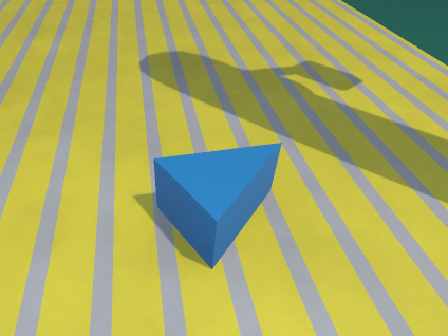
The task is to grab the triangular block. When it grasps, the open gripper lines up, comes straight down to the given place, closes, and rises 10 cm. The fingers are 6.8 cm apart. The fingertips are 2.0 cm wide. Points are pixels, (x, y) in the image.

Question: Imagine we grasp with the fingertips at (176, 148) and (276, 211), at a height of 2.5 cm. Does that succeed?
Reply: Yes.
